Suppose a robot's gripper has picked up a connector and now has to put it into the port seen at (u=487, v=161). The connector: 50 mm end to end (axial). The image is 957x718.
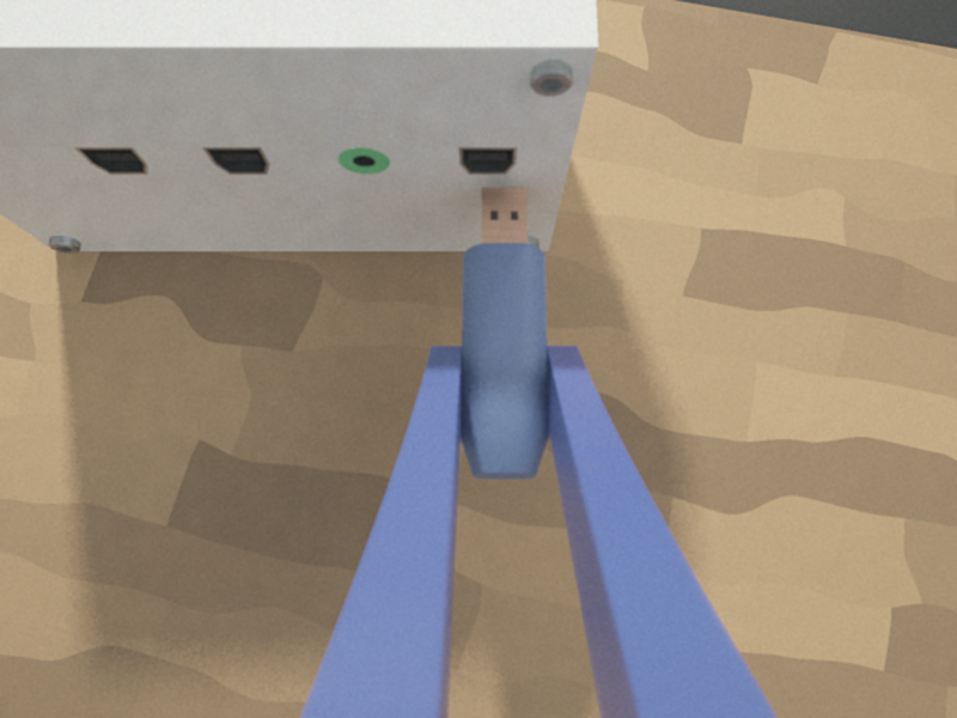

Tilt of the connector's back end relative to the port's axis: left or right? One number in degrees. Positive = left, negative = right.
0

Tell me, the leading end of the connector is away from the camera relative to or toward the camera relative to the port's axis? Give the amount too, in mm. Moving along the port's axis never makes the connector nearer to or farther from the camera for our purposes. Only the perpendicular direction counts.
10.1 mm away

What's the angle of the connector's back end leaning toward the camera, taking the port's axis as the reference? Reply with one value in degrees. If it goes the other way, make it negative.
+2

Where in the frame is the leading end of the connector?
[503, 196]

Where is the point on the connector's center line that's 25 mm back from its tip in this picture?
[504, 327]

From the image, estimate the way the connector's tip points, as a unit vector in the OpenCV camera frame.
[0.01, -0.96, 0.28]

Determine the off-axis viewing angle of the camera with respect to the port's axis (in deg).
60

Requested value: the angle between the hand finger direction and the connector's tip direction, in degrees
51

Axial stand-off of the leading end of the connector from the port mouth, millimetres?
1.4 mm

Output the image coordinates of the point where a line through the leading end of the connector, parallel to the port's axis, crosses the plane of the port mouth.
[503, 189]
